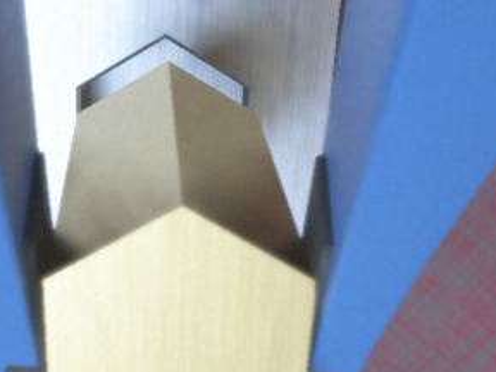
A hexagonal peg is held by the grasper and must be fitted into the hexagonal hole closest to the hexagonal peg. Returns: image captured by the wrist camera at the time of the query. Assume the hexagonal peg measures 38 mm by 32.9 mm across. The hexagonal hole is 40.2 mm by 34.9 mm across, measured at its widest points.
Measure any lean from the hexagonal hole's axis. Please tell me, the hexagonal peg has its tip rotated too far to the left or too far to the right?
Too far to the left.

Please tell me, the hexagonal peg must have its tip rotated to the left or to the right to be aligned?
To the right.

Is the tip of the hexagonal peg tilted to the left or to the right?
The tip is tilted to the left.

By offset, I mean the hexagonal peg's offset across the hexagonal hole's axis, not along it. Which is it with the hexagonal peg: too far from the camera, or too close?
Too close to the camera, 3 mm.

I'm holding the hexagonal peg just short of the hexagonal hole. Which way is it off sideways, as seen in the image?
Right.

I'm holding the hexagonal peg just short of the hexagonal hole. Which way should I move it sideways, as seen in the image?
Left.

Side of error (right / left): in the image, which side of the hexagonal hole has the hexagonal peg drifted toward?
Right
